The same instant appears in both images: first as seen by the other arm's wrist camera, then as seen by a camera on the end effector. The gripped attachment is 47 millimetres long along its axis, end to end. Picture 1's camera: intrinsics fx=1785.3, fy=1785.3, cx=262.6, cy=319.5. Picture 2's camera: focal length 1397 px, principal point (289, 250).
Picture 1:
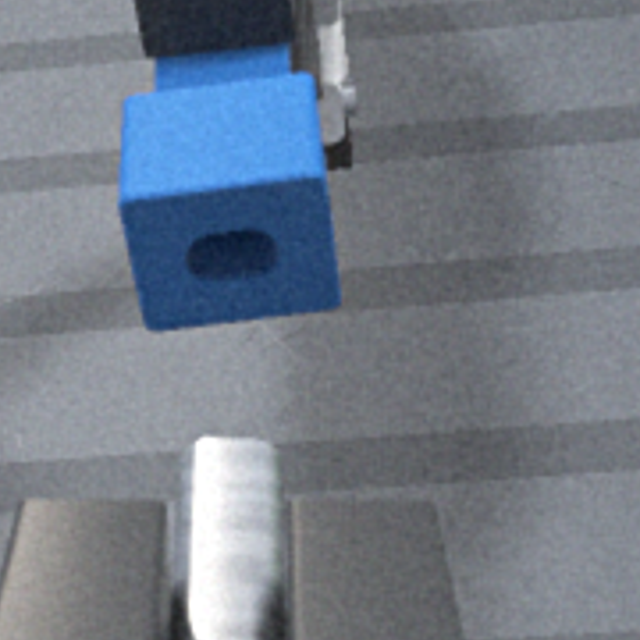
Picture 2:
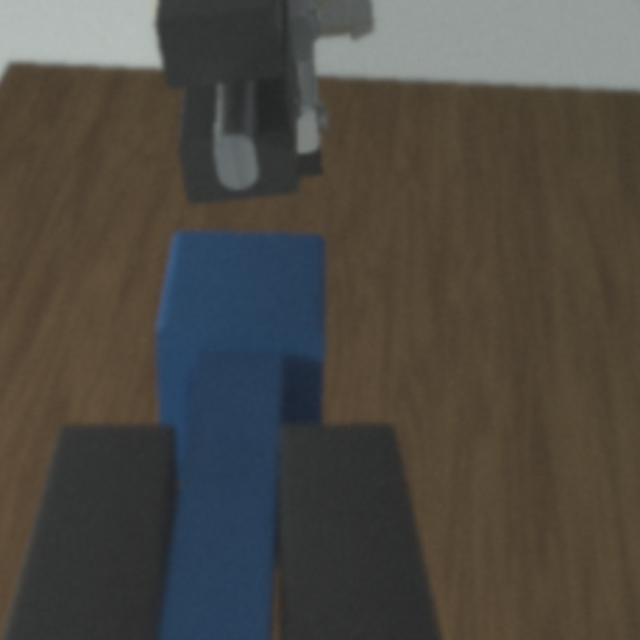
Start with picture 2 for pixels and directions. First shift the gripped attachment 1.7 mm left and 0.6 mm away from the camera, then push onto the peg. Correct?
No. Tilt the gripped attachment's back end 2° right, pivoting on its leading end. Turn it 7° counterclockwise, as seen from its back end. Then make that move, and slide it straight on.
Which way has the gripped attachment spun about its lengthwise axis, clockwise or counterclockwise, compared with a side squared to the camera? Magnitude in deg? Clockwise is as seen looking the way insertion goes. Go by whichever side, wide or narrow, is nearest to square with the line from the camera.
counterclockwise, 4°
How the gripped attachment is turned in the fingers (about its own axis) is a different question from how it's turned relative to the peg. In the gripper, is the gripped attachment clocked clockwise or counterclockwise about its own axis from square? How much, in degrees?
0°
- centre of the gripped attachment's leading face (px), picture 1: (232, 256)
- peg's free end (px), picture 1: (230, 464)
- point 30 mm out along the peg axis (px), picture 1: (236, 221)
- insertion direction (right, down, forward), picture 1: [0.00, 0.59, -0.81]
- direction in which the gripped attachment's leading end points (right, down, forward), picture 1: [0.04, 0.62, -0.79]
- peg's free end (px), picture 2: (236, 162)
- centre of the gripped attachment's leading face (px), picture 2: (249, 305)
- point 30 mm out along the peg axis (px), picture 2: (230, 326)
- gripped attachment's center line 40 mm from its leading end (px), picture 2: (221, 630)
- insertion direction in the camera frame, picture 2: [-0.01, -0.56, 0.83]
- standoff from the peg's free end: 27.5 mm
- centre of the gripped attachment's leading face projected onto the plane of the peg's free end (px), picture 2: (252, 158)
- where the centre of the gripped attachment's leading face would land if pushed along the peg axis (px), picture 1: (226, 484)
